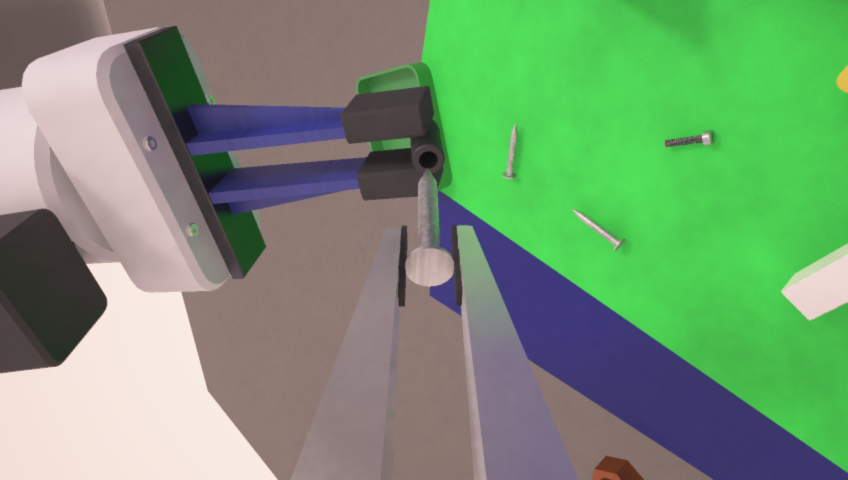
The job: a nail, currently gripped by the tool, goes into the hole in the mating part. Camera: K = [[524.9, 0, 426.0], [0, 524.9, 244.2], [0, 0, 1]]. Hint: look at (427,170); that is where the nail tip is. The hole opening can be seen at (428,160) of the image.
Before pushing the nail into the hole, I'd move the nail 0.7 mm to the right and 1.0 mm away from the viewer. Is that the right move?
Not yet. Swing the nail's back end 2.9° to the right and 2.9° toward the viewer, pivoting on its tip. Then make that move, and guide it straight in.
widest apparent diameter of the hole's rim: 19 px
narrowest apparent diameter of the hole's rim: 17 px
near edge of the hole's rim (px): (427,151)
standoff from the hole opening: 8.6 mm
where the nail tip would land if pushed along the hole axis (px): (425,157)
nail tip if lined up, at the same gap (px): (430,172)
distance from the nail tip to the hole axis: 1.2 mm
